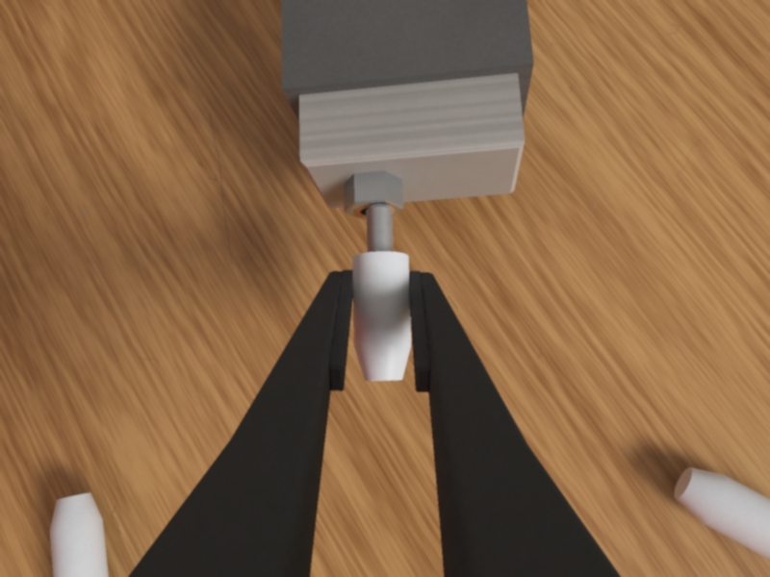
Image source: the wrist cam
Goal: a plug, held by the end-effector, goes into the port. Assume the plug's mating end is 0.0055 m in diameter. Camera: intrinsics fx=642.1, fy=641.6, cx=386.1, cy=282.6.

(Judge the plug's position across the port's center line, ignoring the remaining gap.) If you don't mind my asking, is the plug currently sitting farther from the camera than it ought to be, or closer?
closer
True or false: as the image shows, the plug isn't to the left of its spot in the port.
True
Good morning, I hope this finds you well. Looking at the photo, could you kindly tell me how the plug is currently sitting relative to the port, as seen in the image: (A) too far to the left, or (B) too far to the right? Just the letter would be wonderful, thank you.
B
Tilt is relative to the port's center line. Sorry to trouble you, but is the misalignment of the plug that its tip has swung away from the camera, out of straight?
No
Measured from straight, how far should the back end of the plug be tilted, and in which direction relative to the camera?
4°, toward the camera
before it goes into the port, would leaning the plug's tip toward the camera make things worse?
yes
